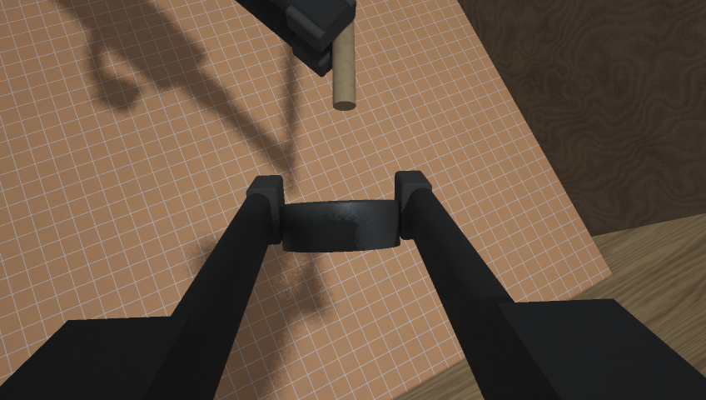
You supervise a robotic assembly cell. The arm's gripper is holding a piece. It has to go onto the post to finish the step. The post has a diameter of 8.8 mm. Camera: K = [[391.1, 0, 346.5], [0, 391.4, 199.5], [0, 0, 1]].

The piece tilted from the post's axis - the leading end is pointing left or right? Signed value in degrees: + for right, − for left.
-1

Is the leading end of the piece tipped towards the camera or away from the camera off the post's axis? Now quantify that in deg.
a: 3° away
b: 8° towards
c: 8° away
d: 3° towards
b

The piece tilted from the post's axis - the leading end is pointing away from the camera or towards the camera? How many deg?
towards, 8°

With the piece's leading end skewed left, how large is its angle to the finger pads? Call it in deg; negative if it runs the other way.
0

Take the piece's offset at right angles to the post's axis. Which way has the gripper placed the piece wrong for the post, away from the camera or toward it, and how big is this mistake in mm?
Toward the camera, 1.7 mm.

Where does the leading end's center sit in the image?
[339, 202]

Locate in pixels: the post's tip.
[344, 106]

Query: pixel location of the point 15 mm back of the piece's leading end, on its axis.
[341, 245]

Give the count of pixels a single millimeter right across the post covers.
2.7

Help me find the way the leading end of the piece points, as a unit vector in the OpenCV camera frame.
[-0.04, -1.00, 0.04]

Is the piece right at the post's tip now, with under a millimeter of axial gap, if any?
no

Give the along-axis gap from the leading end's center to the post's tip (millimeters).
37.2 mm

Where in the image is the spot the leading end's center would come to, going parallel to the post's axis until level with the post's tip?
[338, 104]

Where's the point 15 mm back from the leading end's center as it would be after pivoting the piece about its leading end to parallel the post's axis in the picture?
[340, 245]
